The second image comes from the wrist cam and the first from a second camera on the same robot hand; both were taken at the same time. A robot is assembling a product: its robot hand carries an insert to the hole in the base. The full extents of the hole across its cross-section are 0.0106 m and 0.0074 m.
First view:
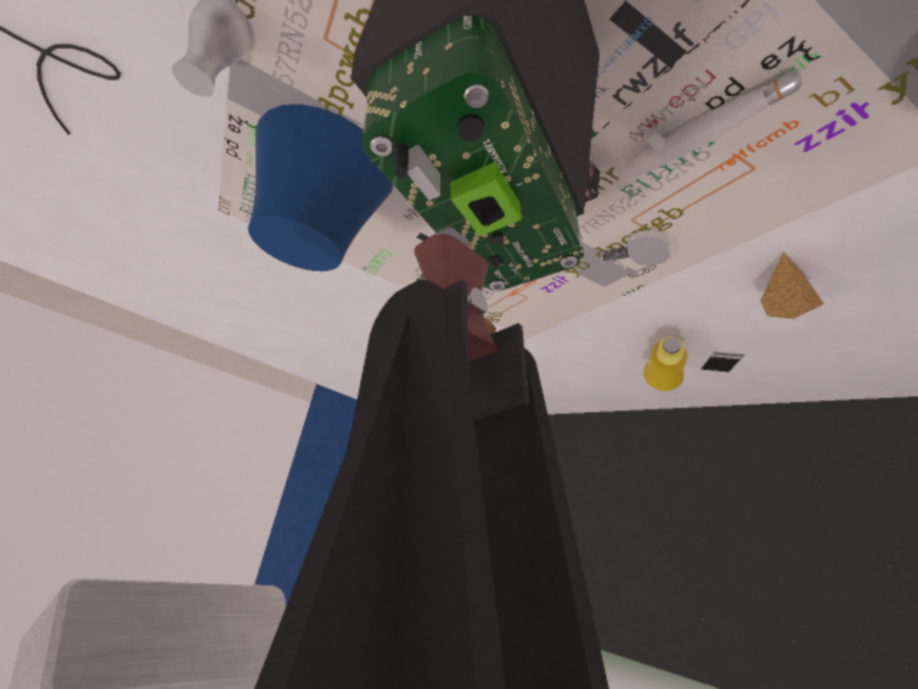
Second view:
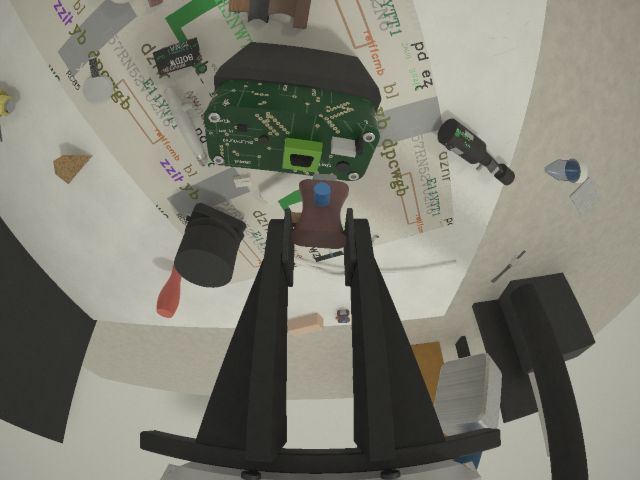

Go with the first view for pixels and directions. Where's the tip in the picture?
[451, 239]

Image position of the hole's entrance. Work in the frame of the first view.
[487, 210]

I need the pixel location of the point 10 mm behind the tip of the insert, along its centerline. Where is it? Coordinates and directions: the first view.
[453, 273]

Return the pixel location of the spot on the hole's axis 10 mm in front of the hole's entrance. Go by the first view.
[489, 239]

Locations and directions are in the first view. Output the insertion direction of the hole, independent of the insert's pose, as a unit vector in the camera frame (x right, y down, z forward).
[-0.02, -0.88, 0.48]

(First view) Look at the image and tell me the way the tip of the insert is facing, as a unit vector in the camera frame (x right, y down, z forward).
[-0.06, -0.90, 0.43]

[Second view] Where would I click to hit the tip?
[324, 179]

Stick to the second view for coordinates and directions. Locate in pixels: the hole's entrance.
[301, 160]

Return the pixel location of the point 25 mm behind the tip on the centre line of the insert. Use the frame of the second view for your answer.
[319, 231]

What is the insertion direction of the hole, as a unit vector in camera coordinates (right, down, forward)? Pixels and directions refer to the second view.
[0.02, -0.86, 0.51]

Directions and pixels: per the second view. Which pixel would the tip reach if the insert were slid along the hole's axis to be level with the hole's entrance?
[325, 154]

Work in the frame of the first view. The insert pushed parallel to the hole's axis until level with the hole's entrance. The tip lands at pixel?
[450, 195]

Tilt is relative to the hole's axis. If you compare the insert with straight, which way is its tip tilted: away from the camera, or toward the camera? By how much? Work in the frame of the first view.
Toward the camera, 3 degrees

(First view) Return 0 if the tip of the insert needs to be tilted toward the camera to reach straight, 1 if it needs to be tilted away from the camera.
1

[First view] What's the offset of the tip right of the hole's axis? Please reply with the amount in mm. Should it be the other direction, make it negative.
-9.6

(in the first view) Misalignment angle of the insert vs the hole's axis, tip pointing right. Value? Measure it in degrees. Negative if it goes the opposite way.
-2

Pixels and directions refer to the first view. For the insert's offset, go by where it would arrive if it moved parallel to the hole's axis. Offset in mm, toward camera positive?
6.1 mm

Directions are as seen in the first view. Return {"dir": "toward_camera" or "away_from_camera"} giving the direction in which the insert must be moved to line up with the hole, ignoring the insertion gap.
{"dir": "away_from_camera"}

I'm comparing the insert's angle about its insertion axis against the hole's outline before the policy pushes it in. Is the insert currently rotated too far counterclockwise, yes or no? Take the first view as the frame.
Yes.

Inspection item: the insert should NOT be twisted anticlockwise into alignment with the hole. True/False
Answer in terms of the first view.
True
